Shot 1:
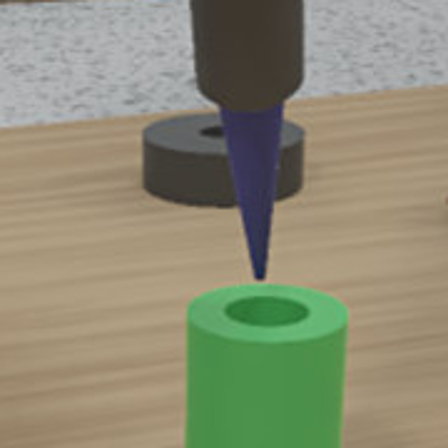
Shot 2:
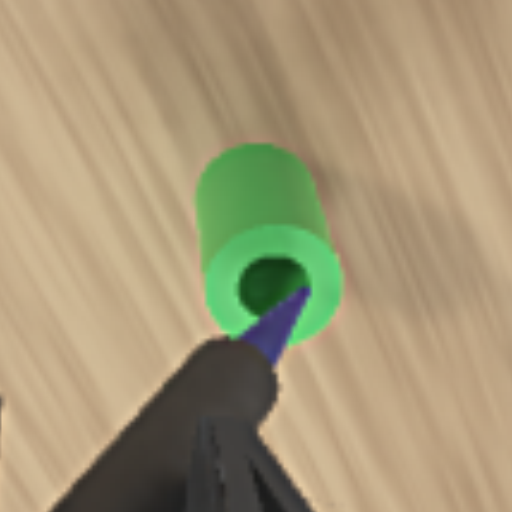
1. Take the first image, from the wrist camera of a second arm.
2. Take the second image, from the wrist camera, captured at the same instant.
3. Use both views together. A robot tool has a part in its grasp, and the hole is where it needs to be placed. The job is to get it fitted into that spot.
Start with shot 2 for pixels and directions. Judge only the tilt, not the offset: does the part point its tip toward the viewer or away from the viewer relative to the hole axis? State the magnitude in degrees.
9° away

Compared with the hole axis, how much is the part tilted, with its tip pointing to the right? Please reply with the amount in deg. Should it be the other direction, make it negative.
22

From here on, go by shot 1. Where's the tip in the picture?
[259, 277]

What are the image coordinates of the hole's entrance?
[267, 311]

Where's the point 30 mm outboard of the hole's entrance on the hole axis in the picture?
[275, 45]

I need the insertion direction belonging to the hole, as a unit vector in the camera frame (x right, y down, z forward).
[0.02, 0.91, 0.41]

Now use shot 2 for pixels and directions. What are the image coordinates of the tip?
[305, 290]

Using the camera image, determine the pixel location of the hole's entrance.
[273, 288]

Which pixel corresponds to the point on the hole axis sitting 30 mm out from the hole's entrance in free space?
[297, 406]

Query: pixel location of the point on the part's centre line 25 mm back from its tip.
[241, 369]

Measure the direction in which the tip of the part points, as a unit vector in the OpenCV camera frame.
[0.42, -0.48, 0.77]

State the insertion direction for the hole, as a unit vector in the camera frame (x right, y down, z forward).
[0.02, -0.56, 0.83]

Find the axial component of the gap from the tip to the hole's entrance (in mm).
2.7

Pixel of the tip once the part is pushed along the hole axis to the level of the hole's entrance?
[303, 281]

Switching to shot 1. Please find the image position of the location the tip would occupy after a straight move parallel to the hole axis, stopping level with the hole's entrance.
[259, 298]
